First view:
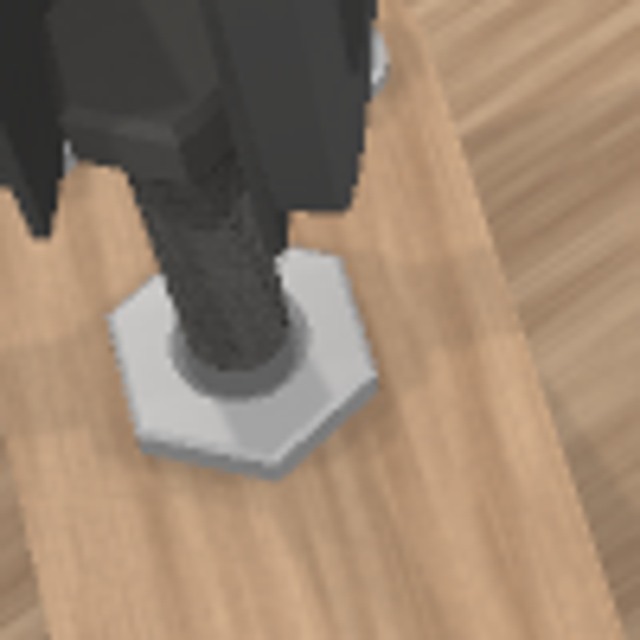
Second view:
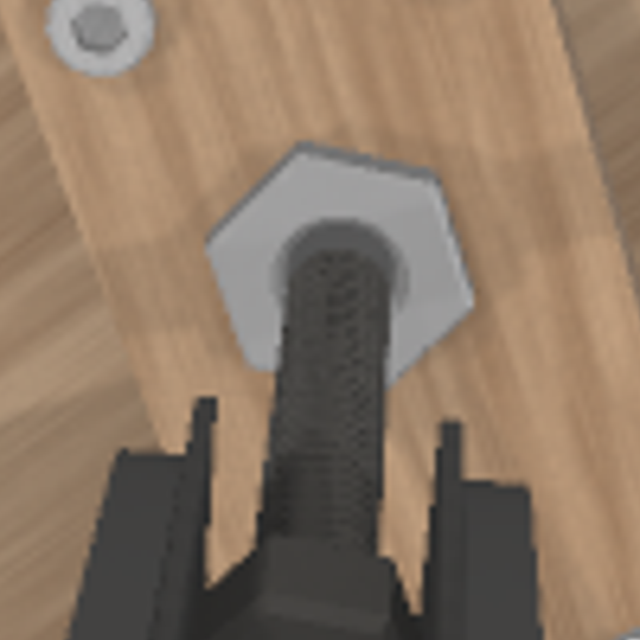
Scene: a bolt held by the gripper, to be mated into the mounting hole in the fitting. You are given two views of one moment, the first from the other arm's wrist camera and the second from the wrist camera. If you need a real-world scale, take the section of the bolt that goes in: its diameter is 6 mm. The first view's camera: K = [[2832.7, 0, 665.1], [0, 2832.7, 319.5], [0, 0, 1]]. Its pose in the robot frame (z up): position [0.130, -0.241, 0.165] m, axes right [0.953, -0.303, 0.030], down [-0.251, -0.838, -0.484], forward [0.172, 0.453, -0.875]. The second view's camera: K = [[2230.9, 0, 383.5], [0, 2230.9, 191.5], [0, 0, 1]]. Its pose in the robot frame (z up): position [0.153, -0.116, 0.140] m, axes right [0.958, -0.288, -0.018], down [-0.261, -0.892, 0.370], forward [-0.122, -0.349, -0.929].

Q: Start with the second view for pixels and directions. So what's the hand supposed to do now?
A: Swing the bolt's tail end 6° towards the camera, pivoting on its tip. Then slide it straight in.
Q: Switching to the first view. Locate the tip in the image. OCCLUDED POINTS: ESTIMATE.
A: (237, 325)
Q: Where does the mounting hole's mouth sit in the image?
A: (240, 340)
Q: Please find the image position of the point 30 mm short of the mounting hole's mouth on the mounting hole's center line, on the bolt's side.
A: (174, 32)
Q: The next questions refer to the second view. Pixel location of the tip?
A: (339, 292)
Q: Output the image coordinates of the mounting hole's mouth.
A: (340, 280)
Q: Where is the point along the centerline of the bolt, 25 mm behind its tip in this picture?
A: (314, 571)
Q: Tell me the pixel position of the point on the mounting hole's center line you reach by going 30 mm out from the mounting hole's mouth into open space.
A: (315, 558)
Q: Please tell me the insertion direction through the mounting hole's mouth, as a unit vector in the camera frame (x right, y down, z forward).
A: [0.02, -0.37, 0.93]
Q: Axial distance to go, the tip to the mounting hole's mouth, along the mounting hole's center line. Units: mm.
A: 1.7 mm
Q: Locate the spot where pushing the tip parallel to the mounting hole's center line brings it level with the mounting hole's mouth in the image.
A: (340, 279)
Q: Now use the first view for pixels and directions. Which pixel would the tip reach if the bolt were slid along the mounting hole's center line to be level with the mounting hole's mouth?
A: (240, 340)
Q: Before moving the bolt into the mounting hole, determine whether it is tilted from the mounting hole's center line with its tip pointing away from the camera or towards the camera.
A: away
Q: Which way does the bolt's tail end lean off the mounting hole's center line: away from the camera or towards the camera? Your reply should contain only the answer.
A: towards
